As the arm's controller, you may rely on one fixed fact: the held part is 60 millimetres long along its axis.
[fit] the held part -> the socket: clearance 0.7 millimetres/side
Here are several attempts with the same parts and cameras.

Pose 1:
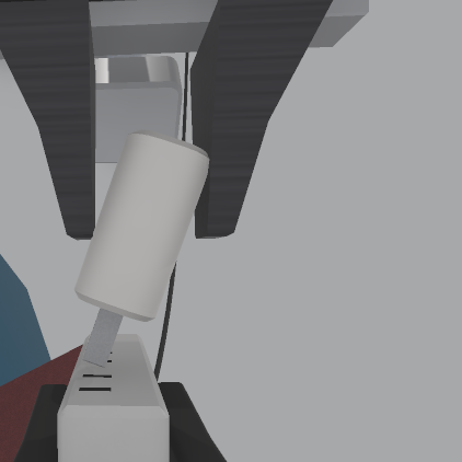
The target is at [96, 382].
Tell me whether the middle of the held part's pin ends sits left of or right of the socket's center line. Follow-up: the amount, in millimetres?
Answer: Left, 0.4 mm

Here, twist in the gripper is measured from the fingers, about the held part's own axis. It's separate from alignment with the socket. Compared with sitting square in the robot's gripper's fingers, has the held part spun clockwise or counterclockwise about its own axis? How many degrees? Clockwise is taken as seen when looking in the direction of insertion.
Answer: 0°

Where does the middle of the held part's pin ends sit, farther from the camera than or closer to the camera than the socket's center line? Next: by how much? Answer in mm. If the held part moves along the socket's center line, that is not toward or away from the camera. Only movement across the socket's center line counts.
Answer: Farther, 11.9 mm
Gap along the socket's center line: 3.5 mm

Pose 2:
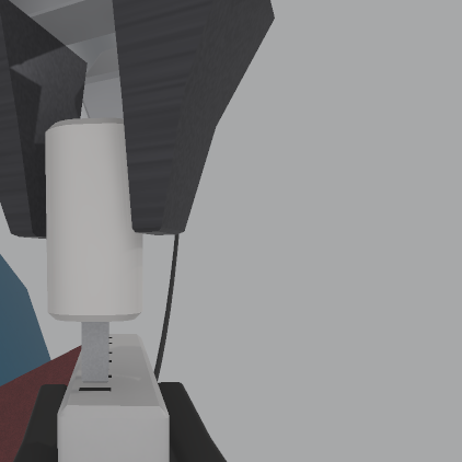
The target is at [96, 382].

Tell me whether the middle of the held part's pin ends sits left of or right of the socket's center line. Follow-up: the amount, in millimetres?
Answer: 0.0 mm

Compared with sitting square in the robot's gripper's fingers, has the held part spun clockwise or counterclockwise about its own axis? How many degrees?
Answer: Counterclockwise, 25°

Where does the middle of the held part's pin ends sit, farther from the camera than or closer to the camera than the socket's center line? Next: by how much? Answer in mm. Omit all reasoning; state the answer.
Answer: 0.0 mm
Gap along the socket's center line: 1.7 mm

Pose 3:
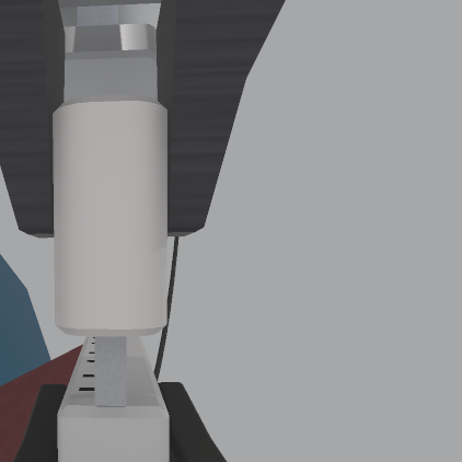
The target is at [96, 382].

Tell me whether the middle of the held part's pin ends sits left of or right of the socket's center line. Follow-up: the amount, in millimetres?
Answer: Right, 3.5 mm

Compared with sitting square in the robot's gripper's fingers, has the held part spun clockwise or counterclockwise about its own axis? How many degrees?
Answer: 0°

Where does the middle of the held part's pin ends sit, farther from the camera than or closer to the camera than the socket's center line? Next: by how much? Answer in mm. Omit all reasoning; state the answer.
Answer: Closer, 15.9 mm
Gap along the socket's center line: 0.9 mm

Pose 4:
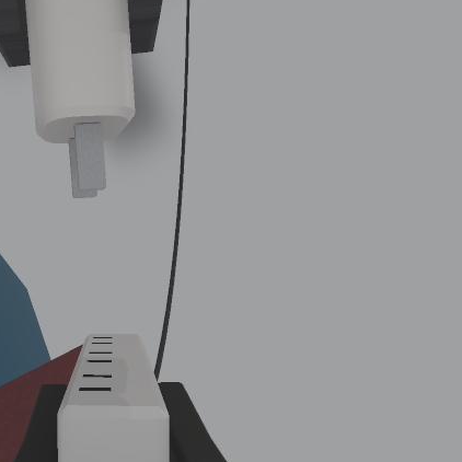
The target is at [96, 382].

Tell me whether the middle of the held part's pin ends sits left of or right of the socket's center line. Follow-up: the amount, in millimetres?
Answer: Left, 1.5 mm

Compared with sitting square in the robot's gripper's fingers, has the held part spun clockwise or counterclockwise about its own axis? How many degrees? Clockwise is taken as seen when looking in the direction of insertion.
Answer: Counterclockwise, 12°

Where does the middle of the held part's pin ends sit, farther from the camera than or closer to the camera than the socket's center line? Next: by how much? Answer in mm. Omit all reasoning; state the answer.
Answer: Farther, 0.3 mm
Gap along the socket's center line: 46.9 mm

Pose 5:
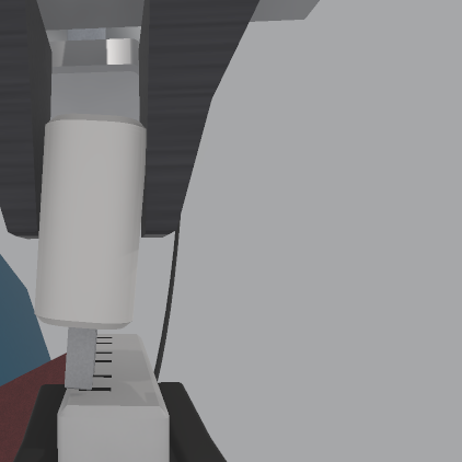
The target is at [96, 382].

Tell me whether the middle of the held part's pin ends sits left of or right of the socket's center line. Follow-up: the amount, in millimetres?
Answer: Left, 3.9 mm

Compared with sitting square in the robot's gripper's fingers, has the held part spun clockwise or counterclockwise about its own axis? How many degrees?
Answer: 0°

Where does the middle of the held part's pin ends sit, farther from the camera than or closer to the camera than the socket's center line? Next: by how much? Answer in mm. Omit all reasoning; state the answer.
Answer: Closer, 3.4 mm
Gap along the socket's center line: 1.3 mm
